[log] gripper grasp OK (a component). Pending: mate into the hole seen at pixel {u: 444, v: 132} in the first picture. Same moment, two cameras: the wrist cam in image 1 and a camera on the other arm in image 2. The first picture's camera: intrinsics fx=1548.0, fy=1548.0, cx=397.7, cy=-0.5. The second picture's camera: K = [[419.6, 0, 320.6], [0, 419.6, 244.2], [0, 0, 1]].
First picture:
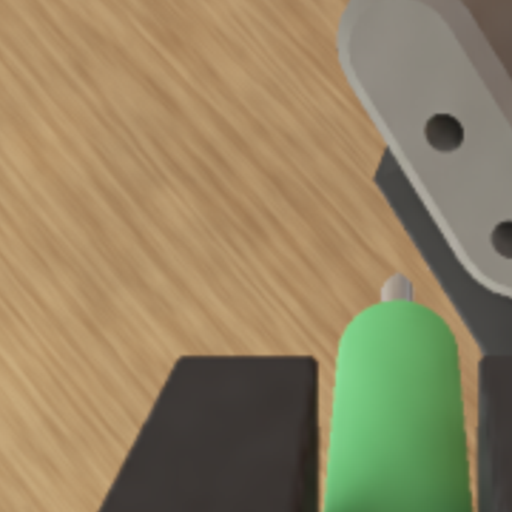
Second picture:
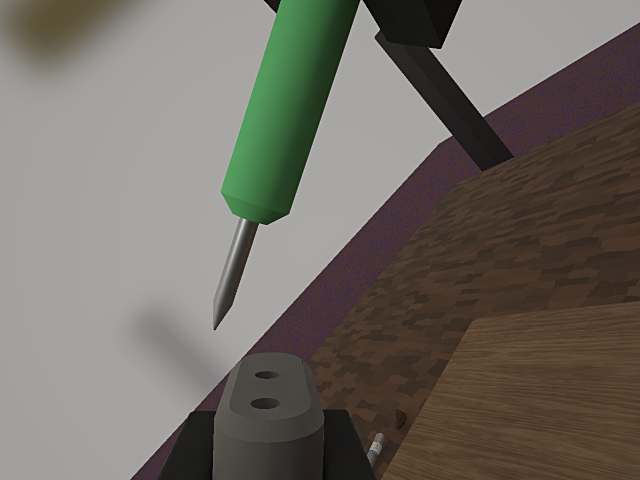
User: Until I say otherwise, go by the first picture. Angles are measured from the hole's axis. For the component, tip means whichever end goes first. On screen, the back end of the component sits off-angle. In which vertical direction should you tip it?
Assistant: Down
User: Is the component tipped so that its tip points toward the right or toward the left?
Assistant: Its tip points toward the left.
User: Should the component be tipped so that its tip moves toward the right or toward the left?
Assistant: Its tip should move toward the right.
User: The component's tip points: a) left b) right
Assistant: a
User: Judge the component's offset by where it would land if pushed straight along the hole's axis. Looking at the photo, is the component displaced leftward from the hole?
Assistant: Yes
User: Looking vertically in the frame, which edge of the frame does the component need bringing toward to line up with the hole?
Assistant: The top edge
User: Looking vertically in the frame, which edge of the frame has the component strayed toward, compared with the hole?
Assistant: The bottom edge
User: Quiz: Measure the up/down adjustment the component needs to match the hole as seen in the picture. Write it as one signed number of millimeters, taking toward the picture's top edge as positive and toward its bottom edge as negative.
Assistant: +9.5 mm
